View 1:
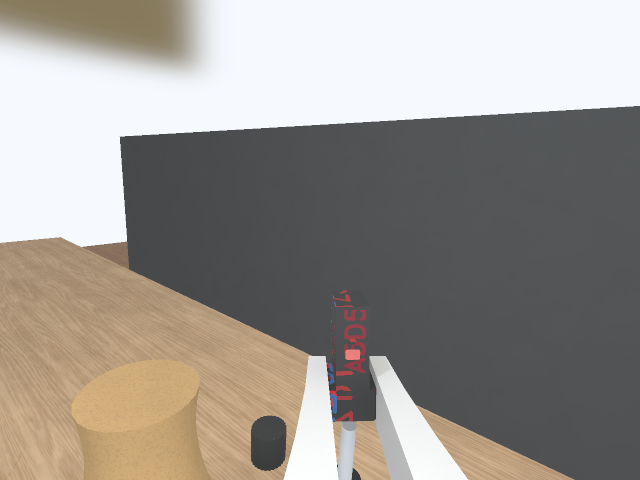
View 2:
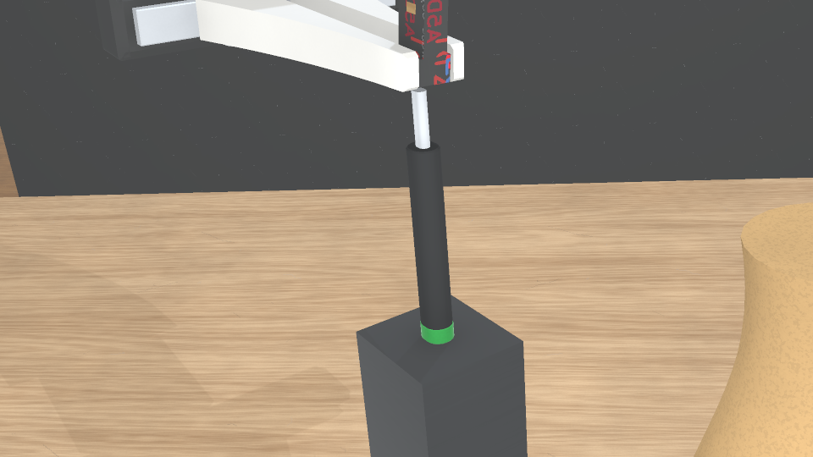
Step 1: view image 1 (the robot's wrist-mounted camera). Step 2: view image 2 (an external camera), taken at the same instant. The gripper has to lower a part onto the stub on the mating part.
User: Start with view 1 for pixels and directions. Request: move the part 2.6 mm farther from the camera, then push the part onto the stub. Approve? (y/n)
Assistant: No. That move goes the wrong way. Swing the part's top 4 degrees right and 3 degrees closer to the camera, pivoting on its bottom. Move the part 2.6 mm closer to the camera. Then slide it straight on.
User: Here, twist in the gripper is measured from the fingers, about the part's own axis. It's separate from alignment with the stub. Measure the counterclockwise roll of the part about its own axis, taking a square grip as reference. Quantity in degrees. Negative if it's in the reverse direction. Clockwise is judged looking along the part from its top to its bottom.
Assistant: 0
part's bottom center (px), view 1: [349, 405]
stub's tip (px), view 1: [349, 423]
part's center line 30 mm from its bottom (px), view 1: [349, 309]
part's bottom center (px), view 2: [421, 79]
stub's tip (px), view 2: [418, 89]
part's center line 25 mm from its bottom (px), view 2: [423, 5]
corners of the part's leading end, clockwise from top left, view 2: [392, 76], [426, 70], [451, 82], [417, 88]
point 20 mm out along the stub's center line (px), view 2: [414, 31]
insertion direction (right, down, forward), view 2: [0.08, 0.91, 0.42]
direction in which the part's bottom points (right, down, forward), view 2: [-0.01, 0.90, 0.43]
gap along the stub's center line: 4.2 mm
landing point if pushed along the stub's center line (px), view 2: [422, 91]
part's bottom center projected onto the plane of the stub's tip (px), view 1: [348, 417]
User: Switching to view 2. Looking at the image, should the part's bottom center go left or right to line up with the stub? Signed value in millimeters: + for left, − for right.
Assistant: 1.4
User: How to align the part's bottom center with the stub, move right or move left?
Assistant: left
